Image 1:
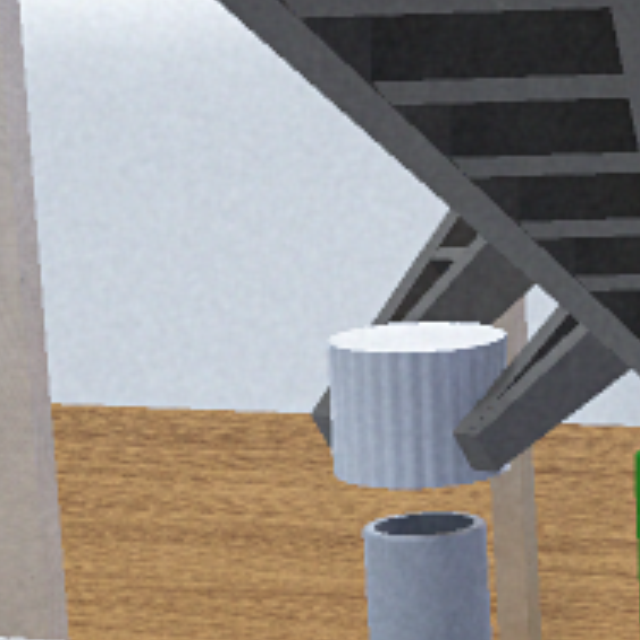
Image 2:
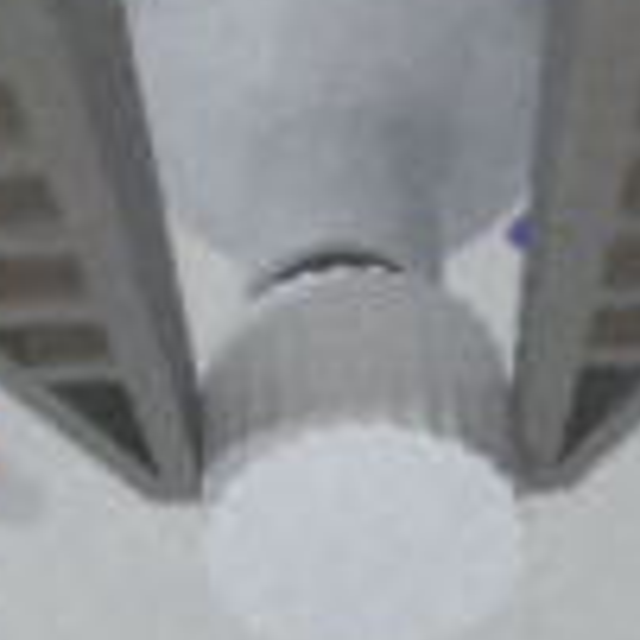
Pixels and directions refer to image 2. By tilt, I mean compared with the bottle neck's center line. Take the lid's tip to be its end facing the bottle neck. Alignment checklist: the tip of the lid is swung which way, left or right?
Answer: left
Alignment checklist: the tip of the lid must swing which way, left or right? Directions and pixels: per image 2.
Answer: right
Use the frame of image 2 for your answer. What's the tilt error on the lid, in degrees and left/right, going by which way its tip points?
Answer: 2° left
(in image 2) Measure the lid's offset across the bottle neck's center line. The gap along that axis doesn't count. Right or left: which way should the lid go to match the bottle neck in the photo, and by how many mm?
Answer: Left, 1 mm
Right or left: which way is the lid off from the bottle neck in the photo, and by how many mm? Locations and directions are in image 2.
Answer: Right, 1 mm
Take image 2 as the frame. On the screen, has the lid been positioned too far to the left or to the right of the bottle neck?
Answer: It has been positioned too far to the right.
